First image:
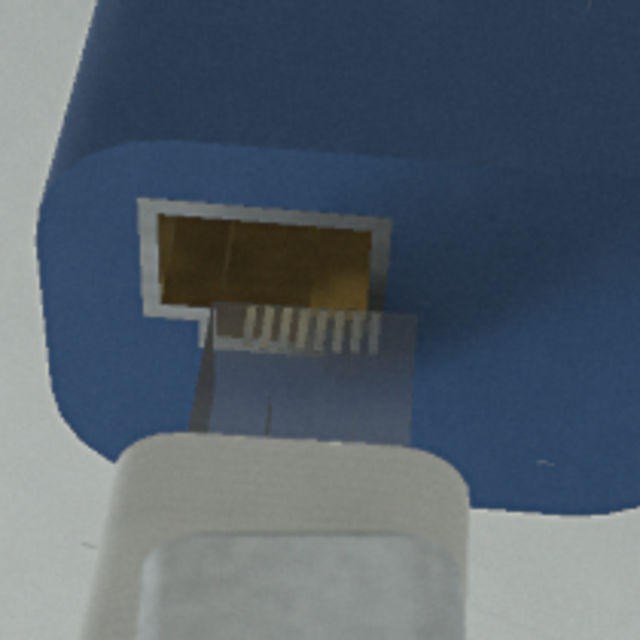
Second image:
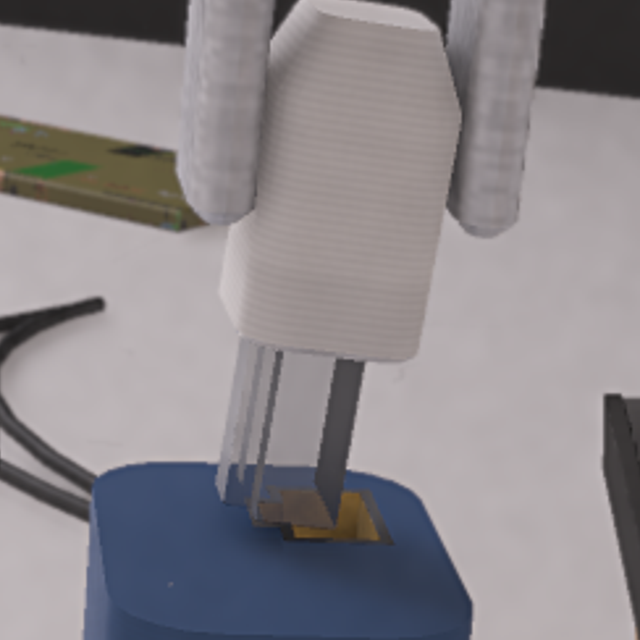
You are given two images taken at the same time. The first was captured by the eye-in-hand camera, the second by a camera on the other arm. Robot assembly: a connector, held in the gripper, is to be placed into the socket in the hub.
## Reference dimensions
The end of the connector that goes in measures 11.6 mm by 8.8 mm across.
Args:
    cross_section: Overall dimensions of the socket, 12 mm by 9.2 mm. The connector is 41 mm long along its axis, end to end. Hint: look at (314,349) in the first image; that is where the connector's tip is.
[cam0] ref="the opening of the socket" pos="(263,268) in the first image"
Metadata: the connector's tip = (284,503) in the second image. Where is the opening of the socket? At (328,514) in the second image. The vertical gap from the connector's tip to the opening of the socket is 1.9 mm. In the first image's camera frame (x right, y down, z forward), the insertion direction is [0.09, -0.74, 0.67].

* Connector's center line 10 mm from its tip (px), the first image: (299,469)
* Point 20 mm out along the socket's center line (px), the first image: (222,541)
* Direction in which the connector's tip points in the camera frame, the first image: [0.08, -0.68, 0.73]
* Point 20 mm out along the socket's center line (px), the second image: (349,283)
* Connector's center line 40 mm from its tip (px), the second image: (368,22)
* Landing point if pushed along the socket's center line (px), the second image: (282,525)
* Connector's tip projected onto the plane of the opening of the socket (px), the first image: (317,325)
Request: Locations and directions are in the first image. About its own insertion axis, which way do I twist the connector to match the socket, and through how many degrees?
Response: Clockwise, through 2 degrees.
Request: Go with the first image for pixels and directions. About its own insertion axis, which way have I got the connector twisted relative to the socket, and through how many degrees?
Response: Counterclockwise, through 2 degrees.
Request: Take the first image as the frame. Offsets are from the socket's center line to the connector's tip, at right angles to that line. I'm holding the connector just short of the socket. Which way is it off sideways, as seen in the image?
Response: Right.
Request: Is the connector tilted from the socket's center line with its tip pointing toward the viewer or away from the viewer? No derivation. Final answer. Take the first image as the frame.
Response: Away
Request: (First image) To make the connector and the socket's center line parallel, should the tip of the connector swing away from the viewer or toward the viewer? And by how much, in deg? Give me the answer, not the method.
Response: Toward, 5 deg
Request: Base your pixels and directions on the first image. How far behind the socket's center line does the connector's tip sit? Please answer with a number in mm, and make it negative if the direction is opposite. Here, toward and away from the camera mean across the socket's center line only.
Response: 4
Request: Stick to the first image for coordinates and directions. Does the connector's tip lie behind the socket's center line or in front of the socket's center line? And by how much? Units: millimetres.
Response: Behind, 4 mm
